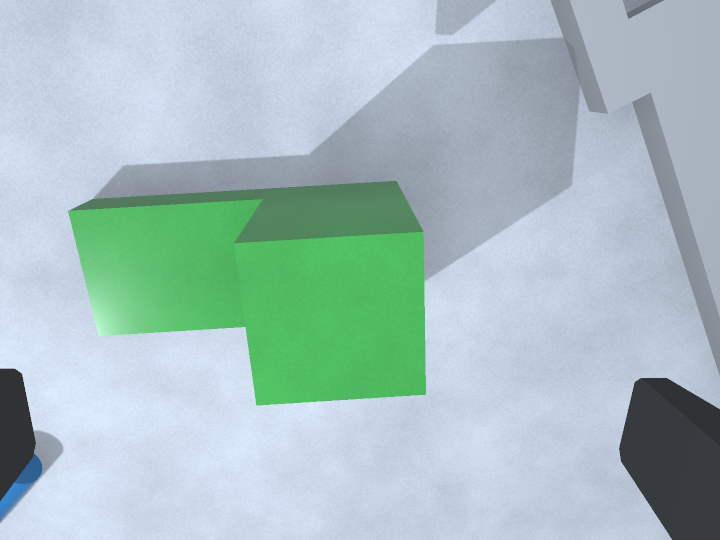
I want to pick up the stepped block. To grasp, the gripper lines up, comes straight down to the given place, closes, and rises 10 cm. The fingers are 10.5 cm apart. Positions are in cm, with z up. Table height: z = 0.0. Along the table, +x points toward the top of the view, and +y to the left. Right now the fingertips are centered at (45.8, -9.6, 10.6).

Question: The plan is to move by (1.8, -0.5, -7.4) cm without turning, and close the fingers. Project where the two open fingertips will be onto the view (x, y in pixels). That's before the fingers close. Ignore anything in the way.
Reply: (171, 207) and (528, 216)

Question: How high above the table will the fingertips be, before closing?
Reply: 3.2 cm

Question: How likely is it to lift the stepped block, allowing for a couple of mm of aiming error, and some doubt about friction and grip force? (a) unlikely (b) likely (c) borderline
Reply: b

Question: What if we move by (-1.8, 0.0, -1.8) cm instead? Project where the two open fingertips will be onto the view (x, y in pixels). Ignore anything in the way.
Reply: (92, 434) and (573, 439)

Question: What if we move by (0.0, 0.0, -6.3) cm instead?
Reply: (151, 280) and (518, 288)
